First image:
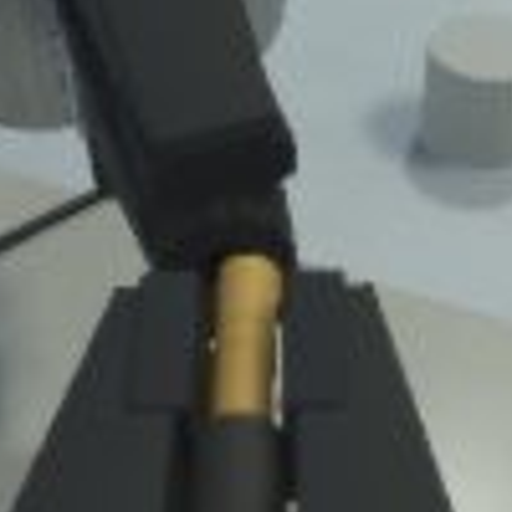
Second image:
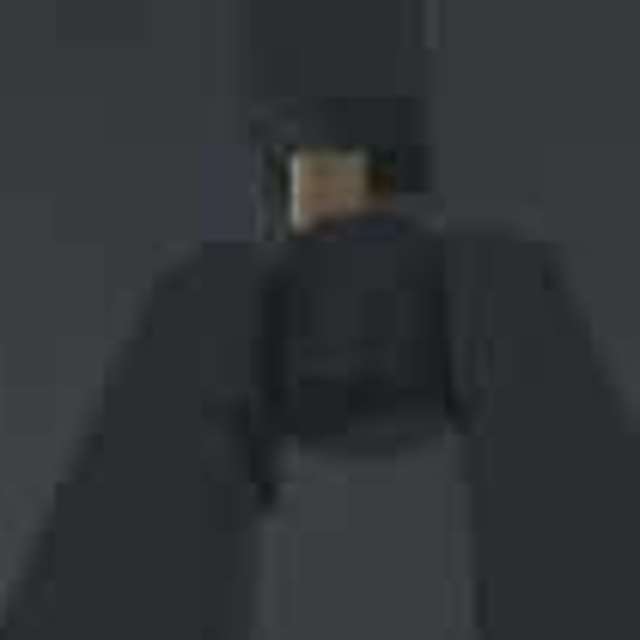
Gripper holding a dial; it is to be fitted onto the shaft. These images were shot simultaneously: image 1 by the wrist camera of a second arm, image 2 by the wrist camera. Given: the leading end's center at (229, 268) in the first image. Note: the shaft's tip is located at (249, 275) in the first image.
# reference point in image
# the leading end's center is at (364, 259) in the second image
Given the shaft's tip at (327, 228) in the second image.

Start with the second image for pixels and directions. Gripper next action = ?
Swing the dial's tail end 9 degrees away from the camera, pivoting on its leading end. Move the dial 3.2 mm left and 2.9 mm away from the camera. Then slide it straight on.
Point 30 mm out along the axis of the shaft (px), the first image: (260, 90)
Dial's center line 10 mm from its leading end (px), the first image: (220, 203)
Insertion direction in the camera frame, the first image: [0.01, 0.67, -0.74]
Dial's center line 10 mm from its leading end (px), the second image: (362, 361)
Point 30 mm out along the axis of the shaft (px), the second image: (329, 560)
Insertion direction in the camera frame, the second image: [-0.03, -0.85, 0.52]
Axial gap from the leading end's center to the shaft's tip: 4.4 mm
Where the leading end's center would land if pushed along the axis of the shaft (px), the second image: (364, 214)
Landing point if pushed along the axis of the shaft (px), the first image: (227, 298)
